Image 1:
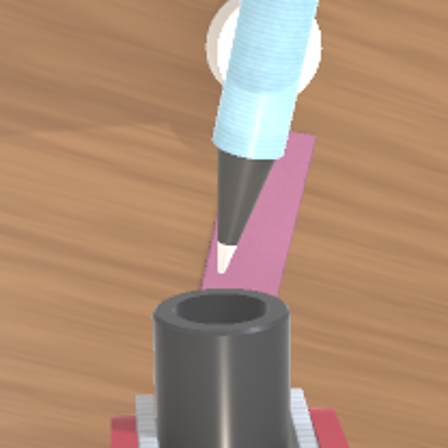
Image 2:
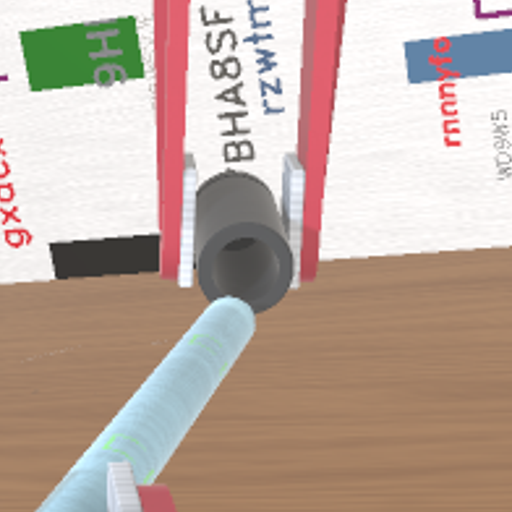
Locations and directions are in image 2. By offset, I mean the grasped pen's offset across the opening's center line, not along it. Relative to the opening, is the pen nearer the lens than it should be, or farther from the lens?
Farther
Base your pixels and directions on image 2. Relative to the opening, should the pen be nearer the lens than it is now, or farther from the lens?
Nearer
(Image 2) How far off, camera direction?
5 mm too far from the camera.
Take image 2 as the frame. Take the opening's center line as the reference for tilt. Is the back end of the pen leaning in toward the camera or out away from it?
toward
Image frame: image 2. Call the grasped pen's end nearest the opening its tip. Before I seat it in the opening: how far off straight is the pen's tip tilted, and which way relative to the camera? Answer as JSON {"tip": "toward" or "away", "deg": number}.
{"tip": "away", "deg": 9}
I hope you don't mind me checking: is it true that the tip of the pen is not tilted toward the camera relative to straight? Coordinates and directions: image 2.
Yes
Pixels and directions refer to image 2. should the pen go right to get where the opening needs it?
yes
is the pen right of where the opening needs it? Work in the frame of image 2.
no
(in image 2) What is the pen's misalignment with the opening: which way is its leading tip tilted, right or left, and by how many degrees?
Right, 10 degrees
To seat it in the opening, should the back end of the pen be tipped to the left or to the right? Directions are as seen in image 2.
right
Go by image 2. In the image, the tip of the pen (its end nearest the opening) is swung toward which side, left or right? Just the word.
right
